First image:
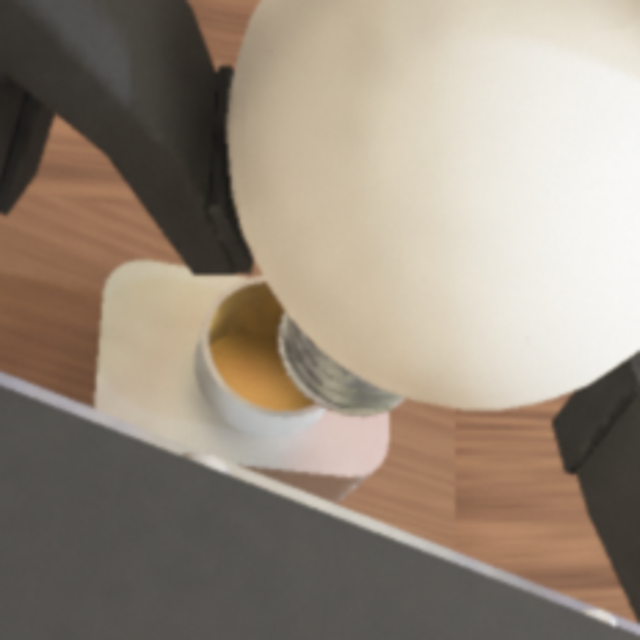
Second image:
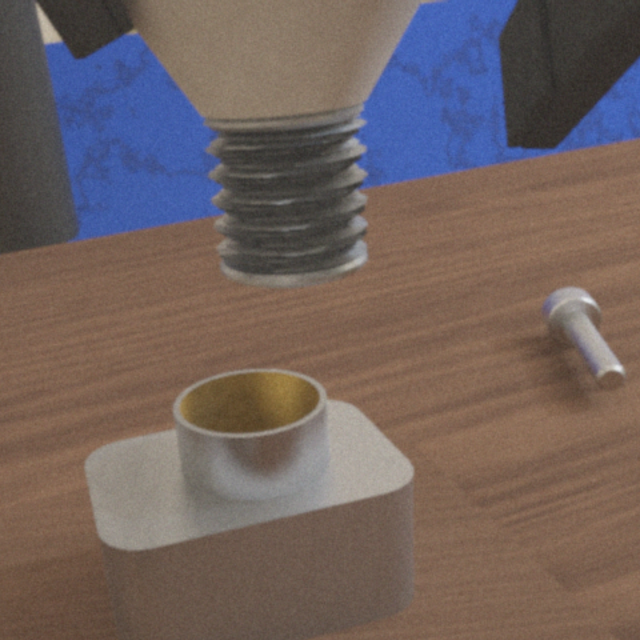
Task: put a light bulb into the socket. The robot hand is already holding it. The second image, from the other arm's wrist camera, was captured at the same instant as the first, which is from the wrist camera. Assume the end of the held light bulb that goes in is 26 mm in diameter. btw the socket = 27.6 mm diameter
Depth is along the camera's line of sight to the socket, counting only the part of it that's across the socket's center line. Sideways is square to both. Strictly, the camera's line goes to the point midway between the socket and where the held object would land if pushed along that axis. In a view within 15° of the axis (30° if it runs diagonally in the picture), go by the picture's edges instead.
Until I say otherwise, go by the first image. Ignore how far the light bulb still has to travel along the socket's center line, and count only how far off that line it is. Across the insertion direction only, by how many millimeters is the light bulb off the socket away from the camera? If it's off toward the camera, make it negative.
-6.7 mm
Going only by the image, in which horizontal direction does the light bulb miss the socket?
Rightward
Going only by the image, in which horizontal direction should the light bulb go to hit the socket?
Leftward
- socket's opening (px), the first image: [278, 346]
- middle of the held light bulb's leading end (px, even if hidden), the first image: [349, 349]
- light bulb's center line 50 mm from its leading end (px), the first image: [450, 204]
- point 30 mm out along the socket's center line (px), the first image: [312, 281]
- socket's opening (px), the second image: [249, 400]
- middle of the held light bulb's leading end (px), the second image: [293, 266]
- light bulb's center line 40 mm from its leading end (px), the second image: [276, 8]
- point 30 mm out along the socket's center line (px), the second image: [235, 250]
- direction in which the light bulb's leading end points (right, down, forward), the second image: [0.09, 0.91, 0.41]
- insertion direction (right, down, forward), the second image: [0.09, 0.91, 0.41]
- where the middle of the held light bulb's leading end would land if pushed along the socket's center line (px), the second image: [303, 416]
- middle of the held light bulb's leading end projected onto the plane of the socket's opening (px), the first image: [312, 402]
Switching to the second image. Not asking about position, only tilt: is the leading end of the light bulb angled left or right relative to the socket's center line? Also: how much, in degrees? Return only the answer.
0.0°
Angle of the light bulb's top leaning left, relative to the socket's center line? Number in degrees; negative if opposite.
0.0
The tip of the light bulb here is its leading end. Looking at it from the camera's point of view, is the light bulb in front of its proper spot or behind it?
front
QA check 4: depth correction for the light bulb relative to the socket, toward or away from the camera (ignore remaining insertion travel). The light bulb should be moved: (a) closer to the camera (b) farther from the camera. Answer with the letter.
b
